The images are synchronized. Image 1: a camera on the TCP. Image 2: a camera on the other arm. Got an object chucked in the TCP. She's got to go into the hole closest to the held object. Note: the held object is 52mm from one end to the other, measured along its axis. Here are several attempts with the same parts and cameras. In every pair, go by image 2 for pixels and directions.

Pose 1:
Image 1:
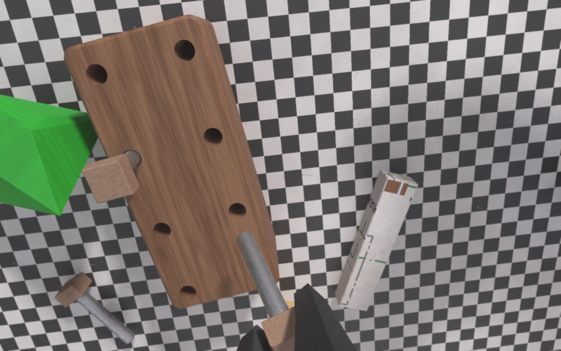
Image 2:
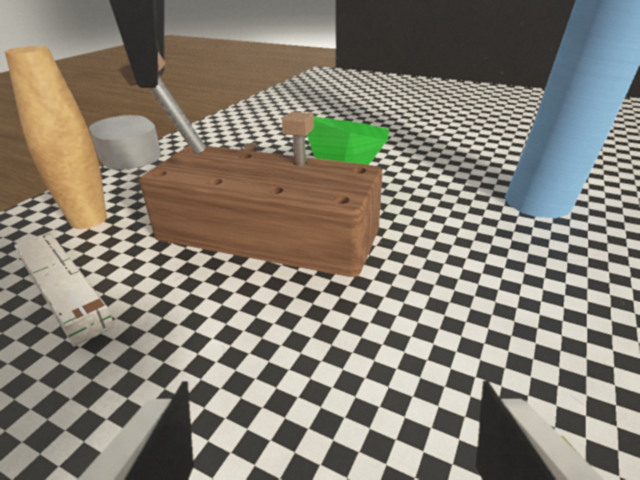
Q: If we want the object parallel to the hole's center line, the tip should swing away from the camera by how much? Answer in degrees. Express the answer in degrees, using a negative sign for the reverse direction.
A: -3
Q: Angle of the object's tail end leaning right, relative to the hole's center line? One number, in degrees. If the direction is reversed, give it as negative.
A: -23

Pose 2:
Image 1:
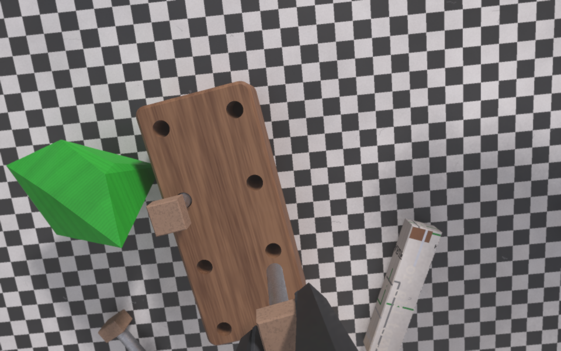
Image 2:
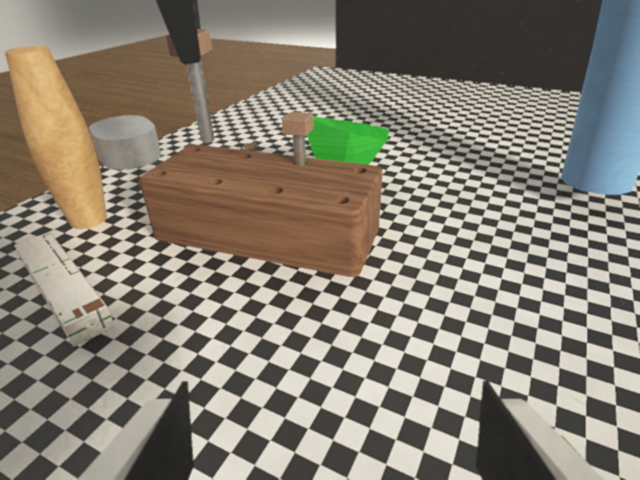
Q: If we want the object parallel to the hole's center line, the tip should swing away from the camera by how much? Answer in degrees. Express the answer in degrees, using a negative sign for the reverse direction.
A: -5
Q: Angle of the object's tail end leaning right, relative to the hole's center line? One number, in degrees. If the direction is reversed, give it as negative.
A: -1
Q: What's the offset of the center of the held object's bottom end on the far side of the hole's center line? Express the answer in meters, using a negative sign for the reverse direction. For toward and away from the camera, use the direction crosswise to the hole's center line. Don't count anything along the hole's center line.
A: -0.0013

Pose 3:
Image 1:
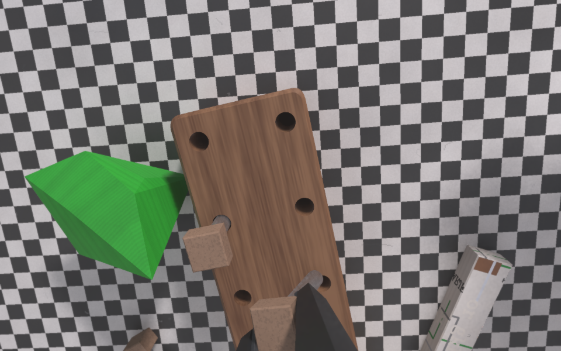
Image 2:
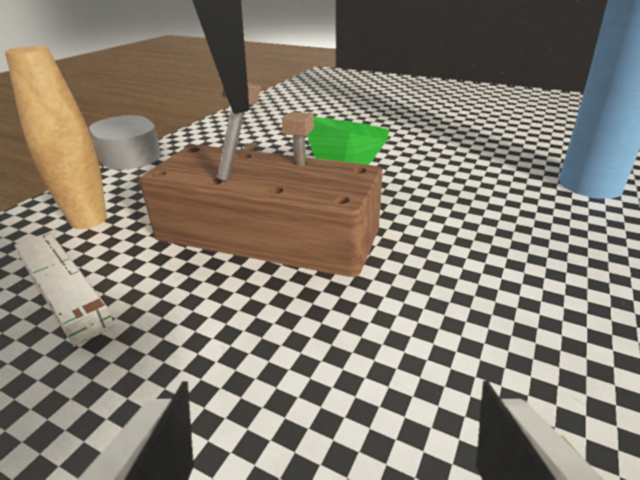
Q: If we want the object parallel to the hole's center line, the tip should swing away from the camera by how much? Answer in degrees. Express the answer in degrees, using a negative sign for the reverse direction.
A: 4
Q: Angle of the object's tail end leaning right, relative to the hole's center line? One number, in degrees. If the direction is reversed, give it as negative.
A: 19

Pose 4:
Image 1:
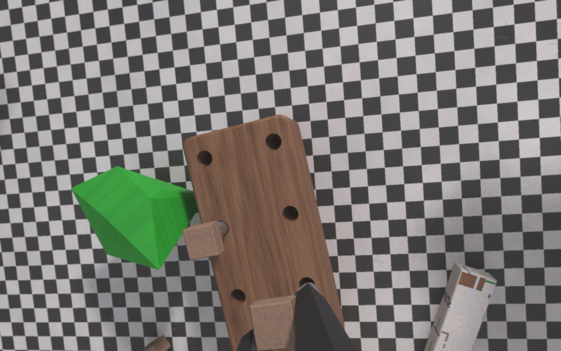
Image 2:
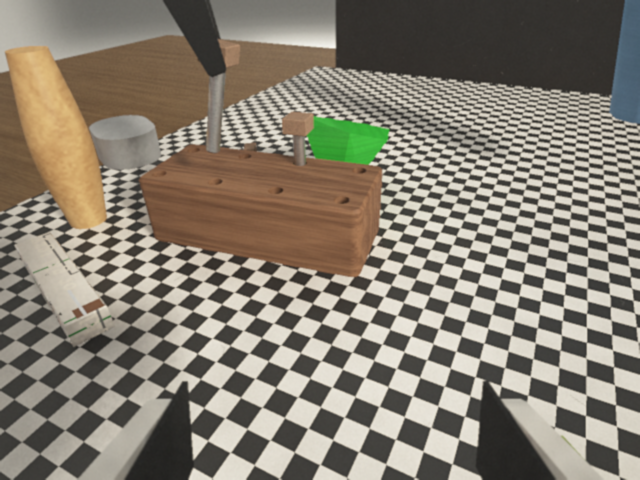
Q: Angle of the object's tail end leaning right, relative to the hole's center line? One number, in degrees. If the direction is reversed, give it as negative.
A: 12
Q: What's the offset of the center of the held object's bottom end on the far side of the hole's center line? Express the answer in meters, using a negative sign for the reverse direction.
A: -0.0063

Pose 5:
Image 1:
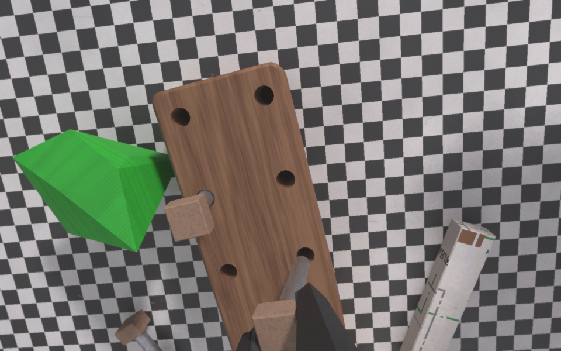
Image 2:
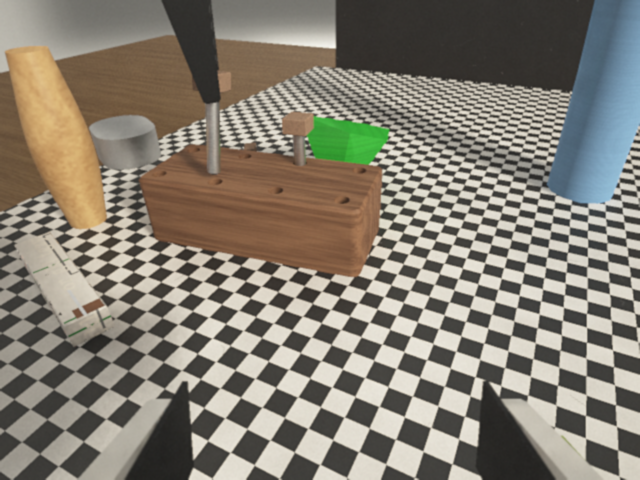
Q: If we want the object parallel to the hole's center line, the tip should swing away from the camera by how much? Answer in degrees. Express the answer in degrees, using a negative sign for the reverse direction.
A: 4
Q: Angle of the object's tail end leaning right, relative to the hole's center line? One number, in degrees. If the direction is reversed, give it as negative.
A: 8
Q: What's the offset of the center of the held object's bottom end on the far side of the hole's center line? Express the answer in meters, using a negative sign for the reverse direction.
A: 0.0018

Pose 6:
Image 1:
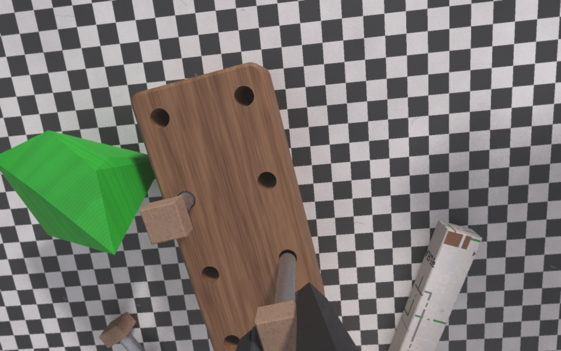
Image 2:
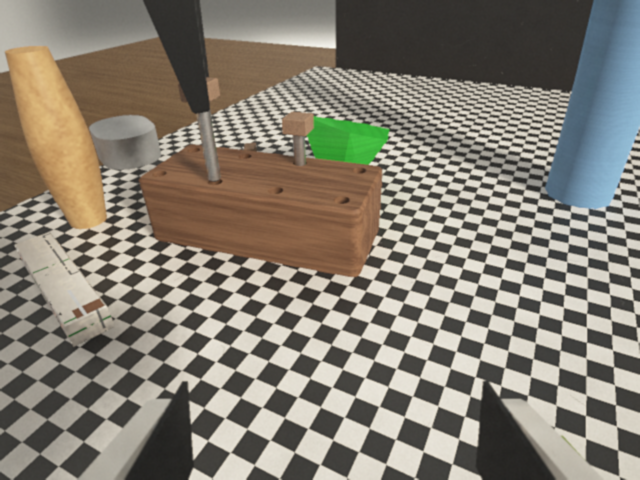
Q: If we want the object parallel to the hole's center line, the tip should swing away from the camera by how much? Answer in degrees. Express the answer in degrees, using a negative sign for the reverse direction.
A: 0
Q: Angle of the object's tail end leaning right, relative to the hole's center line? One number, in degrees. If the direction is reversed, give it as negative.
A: 0
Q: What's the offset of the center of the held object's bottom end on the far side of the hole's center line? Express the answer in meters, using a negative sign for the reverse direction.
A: 0.0000
